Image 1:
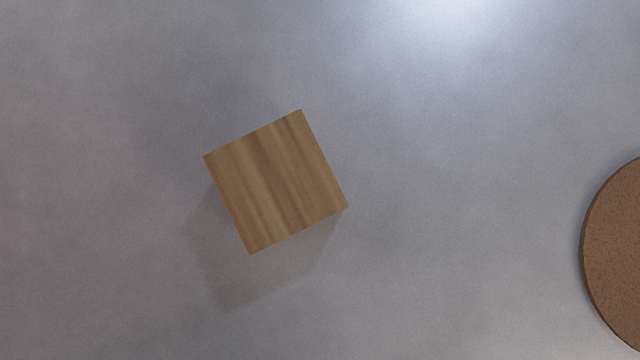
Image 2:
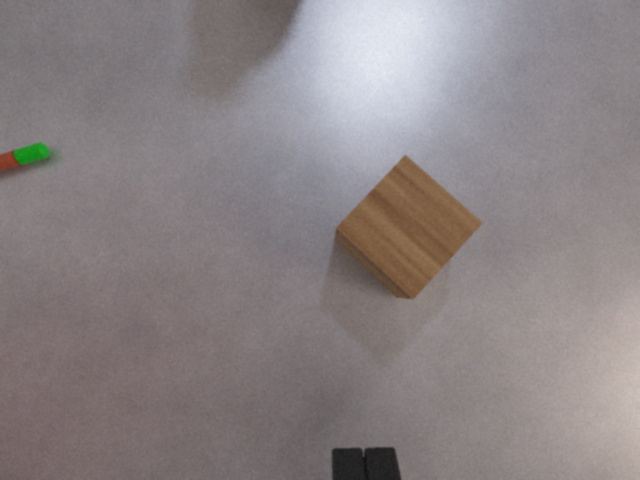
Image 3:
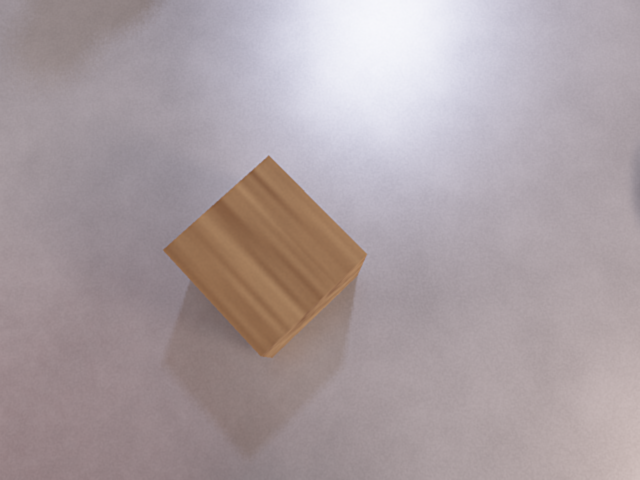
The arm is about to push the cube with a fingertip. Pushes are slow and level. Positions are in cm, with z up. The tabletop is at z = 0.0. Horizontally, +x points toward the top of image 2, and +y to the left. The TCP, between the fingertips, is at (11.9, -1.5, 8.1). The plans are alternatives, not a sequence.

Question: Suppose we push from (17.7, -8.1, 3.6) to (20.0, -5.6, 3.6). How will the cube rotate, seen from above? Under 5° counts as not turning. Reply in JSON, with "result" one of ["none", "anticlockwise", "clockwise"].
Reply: {"result": "anticlockwise"}

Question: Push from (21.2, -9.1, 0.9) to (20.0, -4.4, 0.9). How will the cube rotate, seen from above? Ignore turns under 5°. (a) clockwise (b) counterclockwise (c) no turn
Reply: a

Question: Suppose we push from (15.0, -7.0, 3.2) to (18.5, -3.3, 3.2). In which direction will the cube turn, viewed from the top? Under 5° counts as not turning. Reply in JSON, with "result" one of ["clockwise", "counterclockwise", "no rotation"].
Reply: {"result": "clockwise"}
